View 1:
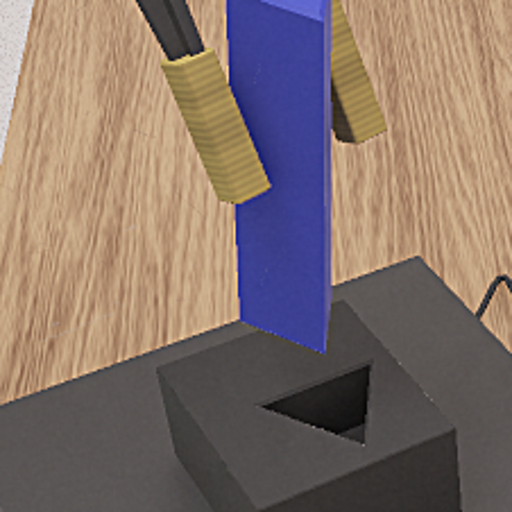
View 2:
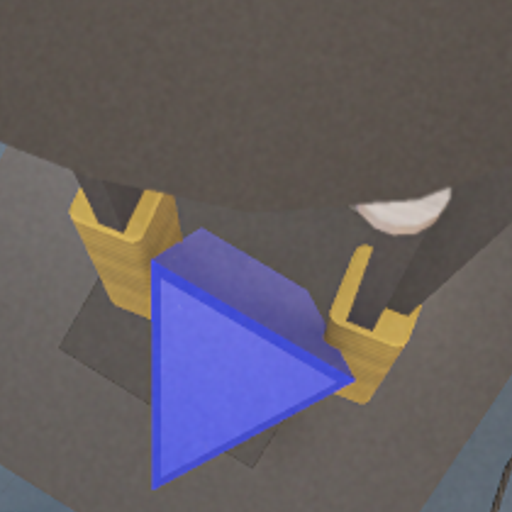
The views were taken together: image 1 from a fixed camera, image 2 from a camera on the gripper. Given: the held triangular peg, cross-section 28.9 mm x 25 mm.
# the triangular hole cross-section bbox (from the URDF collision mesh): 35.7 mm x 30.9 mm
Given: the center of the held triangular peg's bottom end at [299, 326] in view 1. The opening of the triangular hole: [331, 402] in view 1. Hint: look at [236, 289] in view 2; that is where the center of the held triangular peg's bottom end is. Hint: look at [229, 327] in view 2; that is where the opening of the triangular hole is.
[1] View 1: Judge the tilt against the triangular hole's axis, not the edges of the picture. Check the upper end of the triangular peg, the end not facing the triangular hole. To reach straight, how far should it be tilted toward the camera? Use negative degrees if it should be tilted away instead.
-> 2.0°
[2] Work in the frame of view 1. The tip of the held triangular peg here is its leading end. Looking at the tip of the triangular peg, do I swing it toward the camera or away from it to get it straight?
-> Away
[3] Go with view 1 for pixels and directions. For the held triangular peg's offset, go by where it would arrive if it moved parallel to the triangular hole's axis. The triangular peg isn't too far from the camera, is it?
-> Yes, it is.
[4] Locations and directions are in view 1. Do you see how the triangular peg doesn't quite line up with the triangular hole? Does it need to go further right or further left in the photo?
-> It needs to go further right.
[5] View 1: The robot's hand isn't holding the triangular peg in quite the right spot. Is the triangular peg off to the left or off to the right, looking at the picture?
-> It's off to the left.
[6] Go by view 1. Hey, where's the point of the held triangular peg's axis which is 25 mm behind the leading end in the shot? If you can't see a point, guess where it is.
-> [297, 254]
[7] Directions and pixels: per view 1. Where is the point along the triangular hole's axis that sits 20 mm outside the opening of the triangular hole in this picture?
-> [324, 350]
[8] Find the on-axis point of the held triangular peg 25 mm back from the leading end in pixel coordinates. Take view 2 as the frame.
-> [234, 301]
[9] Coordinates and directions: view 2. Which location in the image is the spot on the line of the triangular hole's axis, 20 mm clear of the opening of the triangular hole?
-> [219, 334]
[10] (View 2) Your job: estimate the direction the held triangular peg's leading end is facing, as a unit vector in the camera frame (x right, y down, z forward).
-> [0.01, -0.17, 0.98]
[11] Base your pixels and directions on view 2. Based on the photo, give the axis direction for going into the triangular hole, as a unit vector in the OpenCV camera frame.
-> [0.10, -0.12, 0.99]
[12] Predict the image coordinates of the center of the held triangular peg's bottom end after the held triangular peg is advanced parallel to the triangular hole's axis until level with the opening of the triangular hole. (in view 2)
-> [245, 285]
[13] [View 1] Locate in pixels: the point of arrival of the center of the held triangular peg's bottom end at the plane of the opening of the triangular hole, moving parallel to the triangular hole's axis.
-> [307, 382]
